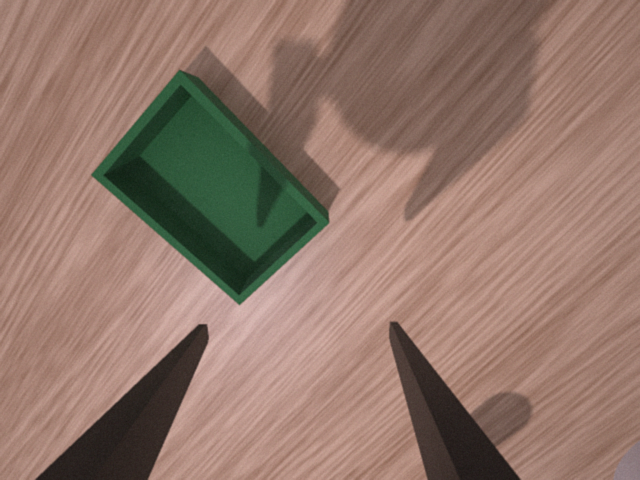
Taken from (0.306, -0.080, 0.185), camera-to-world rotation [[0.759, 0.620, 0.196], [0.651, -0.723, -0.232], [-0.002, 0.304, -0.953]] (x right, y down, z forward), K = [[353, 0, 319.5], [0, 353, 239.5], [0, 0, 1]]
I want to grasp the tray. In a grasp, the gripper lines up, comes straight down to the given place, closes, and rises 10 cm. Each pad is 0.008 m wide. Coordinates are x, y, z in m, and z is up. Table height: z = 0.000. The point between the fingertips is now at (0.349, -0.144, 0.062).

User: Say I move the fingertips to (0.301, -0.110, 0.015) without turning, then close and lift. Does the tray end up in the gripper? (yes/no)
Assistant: yes

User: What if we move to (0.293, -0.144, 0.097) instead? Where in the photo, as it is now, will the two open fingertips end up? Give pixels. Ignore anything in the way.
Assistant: (2, 283) and (264, 279)

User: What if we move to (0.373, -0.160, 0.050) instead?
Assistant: (238, 369) and (396, 367)
